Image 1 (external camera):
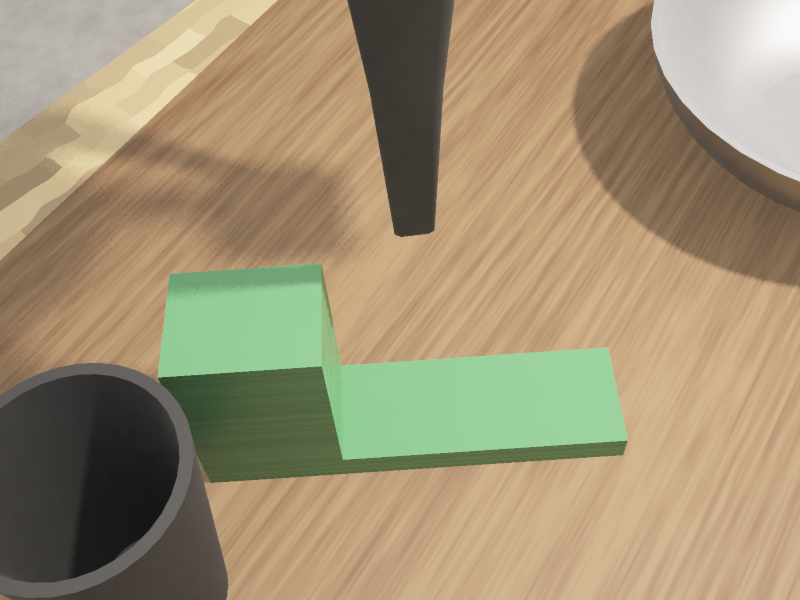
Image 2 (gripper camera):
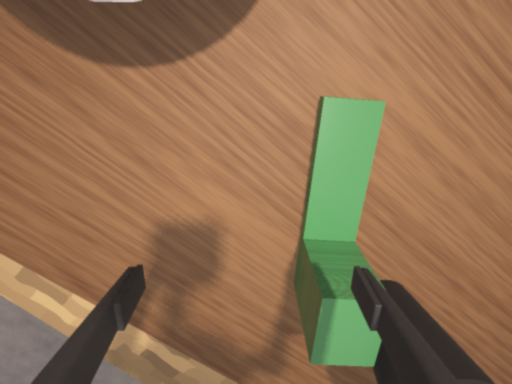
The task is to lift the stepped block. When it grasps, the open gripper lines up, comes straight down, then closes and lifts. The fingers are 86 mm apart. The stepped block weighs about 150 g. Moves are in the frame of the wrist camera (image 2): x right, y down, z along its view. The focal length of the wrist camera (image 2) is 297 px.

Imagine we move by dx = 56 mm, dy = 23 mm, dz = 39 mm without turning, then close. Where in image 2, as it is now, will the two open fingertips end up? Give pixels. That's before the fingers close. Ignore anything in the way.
(273, 297) and (429, 297)

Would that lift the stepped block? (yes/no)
yes
